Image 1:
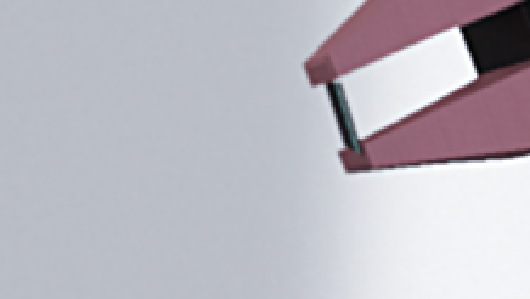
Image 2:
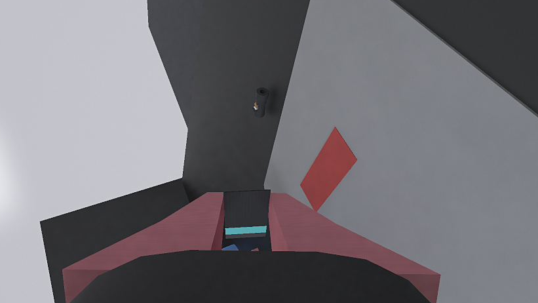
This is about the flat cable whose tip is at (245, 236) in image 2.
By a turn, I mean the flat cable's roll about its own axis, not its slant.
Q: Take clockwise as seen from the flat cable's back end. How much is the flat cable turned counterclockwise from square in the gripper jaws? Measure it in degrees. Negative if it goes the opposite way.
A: 4

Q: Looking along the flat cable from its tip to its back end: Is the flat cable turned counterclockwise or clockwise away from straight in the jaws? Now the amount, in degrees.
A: 4 deg clockwise
